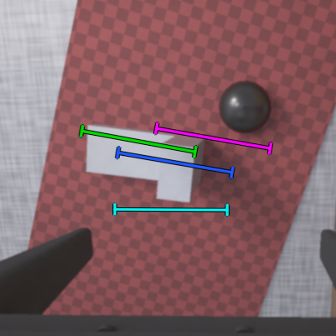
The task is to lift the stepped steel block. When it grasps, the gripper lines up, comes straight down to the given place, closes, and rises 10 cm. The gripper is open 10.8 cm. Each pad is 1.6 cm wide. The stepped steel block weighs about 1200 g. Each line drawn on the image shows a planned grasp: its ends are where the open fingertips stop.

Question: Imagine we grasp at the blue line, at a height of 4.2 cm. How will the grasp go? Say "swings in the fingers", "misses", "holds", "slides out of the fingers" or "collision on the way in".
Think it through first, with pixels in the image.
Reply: Open fingertips: [118, 152] and [231, 172]
Way in: clear.
The fingers overlap it by 2.1 cm from their tips.
Width at the pads: 2.9 cm
Once gripped, the pads press on it head-on.
Weight: about 1200 g
Center of mass: [160, 159], 2.6 cm horizontally from the middle of where it's gripped
The pads can hold that.
Answer: holds
